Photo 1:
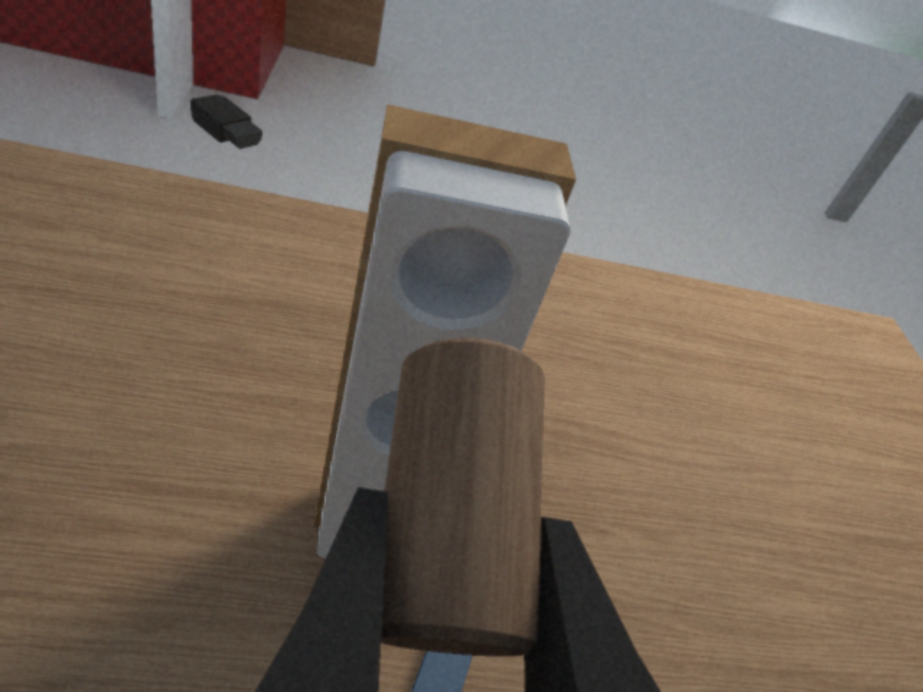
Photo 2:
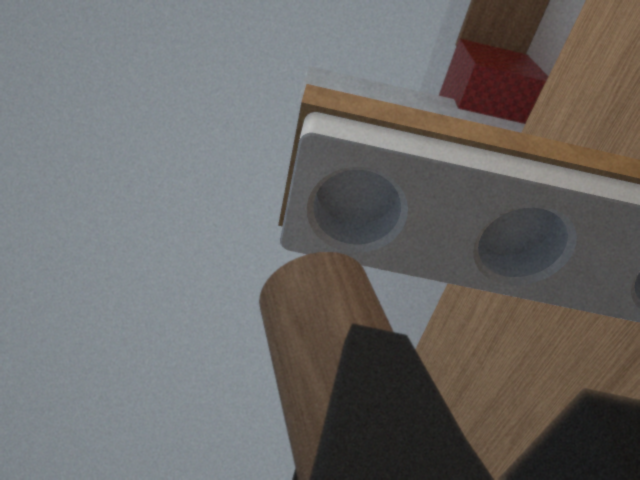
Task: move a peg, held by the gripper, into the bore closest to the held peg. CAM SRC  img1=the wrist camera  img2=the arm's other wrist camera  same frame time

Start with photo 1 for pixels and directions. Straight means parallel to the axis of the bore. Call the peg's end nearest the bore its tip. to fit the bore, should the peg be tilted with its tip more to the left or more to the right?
left
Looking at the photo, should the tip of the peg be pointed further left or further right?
It should be pointed further left.
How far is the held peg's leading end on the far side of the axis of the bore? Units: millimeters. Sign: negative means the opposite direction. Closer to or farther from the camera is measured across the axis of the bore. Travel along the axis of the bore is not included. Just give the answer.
-10.8
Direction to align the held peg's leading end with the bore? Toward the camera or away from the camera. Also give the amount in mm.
away, 10.8 mm
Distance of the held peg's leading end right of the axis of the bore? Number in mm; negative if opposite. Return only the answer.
+3.1
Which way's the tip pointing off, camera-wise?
Toward the camera.
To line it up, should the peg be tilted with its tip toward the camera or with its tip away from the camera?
Tilt it 18° with its tip away from the camera.
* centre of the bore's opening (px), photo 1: (455, 281)
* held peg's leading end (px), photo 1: (473, 368)
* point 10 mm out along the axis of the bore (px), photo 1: (456, 307)
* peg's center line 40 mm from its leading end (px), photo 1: (455, 582)
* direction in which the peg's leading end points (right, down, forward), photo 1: [0.08, -0.88, 0.47]
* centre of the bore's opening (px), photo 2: (356, 212)
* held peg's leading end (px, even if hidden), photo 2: (312, 289)
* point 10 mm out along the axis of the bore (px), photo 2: (356, 229)
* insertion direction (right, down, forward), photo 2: [0.07, -0.58, 0.81]
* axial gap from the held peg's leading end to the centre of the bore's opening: 40.9 mm
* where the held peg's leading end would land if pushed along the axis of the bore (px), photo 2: (322, 204)
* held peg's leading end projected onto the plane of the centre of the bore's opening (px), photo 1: (467, 244)
